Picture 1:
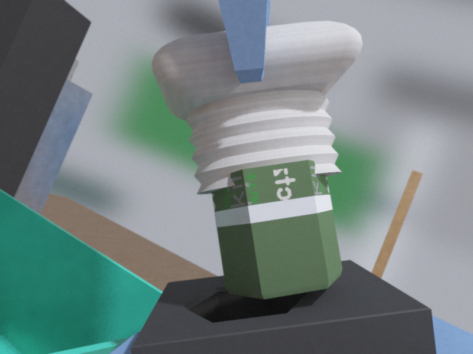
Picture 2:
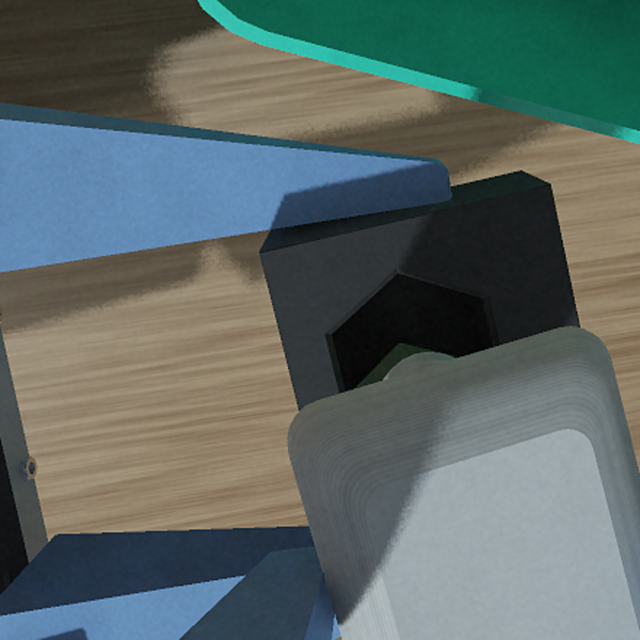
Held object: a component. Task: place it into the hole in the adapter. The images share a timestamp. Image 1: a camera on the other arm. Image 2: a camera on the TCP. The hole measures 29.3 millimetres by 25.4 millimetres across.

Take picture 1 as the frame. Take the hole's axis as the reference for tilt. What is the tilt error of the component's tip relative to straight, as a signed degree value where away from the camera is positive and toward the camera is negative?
-5°
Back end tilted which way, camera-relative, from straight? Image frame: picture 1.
Away from the camera.
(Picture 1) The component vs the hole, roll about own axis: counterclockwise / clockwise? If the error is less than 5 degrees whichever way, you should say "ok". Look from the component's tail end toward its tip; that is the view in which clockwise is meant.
ok
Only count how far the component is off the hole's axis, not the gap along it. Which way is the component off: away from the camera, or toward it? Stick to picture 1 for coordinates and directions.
toward
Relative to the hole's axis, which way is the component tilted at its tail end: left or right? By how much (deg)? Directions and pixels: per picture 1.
2 degrees left
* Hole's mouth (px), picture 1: [246, 298]
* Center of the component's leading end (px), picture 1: [285, 284]
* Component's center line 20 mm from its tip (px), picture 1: [272, 202]
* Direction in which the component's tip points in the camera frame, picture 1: [0.15, 0.98, -0.09]
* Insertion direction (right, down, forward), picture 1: [0.11, 0.99, 0.00]
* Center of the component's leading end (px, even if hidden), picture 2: [421, 425]
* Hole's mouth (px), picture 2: [417, 360]
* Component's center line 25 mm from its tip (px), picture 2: [449, 480]
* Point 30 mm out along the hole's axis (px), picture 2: [434, 424]
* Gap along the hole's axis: 2.8 mm
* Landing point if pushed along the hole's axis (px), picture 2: [420, 419]
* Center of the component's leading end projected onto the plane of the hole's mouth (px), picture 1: [287, 295]
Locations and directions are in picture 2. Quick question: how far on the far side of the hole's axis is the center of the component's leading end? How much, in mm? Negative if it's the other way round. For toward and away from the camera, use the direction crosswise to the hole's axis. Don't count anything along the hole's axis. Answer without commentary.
+9.8
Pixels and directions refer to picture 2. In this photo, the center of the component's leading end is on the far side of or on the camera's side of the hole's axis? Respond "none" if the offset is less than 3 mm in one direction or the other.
Far side
